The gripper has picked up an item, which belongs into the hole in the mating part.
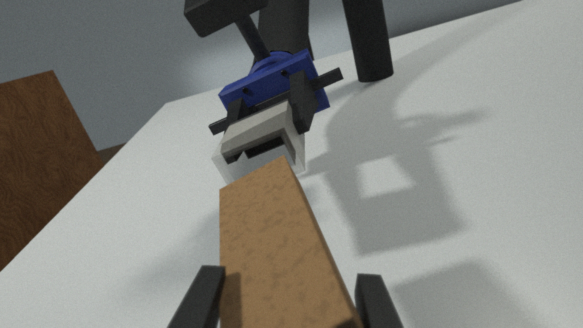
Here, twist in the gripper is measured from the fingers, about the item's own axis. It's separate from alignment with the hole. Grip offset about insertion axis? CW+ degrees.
-28.5°
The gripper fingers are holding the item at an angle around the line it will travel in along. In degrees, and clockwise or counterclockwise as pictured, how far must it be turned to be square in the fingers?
28.5 degrees, clockwise
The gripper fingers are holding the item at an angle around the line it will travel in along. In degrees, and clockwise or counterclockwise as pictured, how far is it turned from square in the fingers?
28.5 degrees, counterclockwise
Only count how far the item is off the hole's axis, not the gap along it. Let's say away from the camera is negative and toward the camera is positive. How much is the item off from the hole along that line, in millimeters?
+1.6 mm
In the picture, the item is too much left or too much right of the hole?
Too much right
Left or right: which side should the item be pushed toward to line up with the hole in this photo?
left
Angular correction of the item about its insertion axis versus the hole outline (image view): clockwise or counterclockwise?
clockwise
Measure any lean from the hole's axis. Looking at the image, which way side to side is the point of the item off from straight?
Left
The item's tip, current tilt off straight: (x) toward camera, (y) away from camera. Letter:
y
